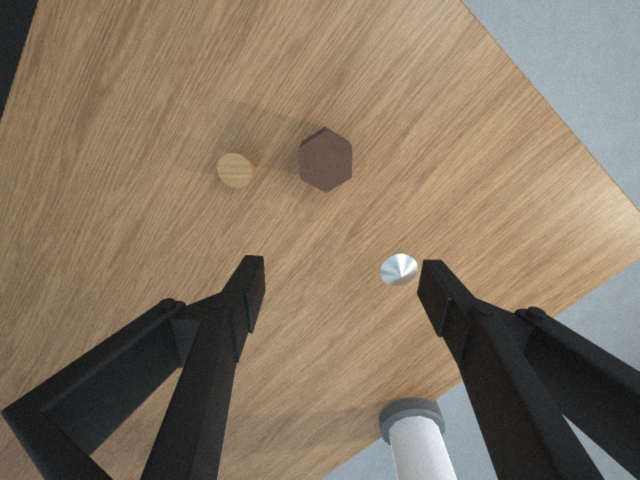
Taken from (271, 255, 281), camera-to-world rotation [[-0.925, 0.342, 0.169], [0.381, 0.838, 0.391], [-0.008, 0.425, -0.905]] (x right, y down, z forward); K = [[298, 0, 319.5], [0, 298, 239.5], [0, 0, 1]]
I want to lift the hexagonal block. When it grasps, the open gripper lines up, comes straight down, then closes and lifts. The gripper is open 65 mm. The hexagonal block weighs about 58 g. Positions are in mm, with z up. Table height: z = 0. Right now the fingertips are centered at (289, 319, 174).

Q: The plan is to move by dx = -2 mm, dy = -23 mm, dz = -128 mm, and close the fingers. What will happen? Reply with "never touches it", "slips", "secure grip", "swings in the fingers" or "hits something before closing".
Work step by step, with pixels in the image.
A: Open fingertips: (282, 162) and (366, 164)
Their height above the table: 46 mm
Way in: clear.
Between the pads: nothing. They close 4 mm short of it.
Answer: never touches it

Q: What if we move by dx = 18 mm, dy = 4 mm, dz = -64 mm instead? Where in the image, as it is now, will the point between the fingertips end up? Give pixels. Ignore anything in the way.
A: (311, 235)

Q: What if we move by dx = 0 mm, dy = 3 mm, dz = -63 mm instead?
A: (337, 223)
